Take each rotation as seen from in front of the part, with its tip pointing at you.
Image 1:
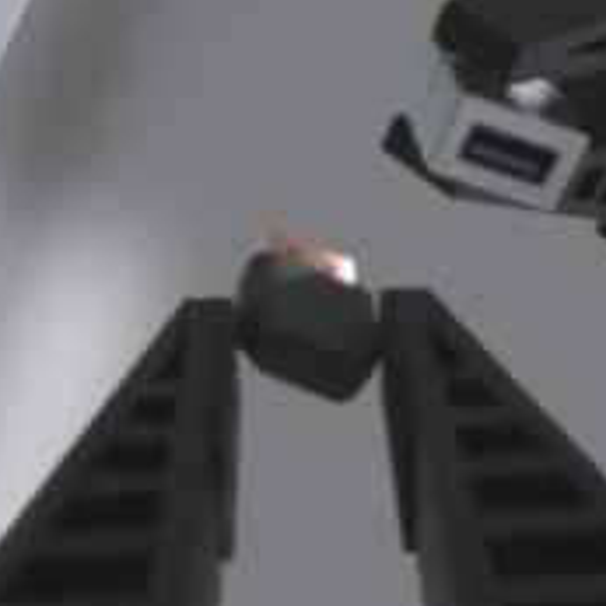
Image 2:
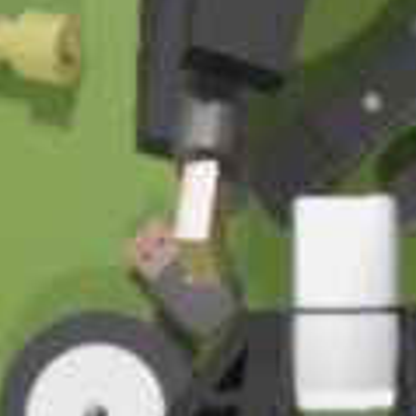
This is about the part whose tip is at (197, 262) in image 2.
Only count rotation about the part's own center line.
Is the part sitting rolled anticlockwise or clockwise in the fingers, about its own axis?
anticlockwise
